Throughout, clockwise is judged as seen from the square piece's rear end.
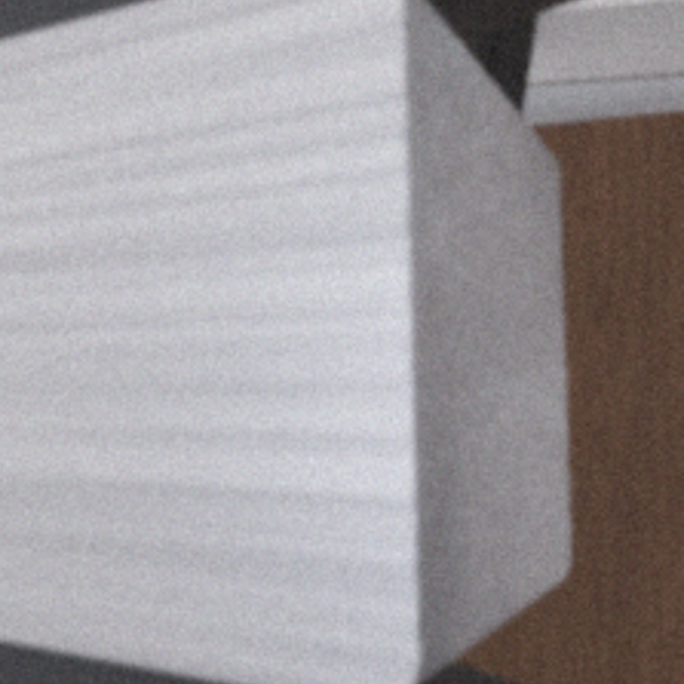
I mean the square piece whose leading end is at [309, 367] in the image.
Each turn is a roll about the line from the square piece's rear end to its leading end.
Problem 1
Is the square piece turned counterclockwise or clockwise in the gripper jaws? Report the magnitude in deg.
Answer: counterclockwise, 2°
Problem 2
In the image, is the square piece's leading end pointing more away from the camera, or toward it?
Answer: away
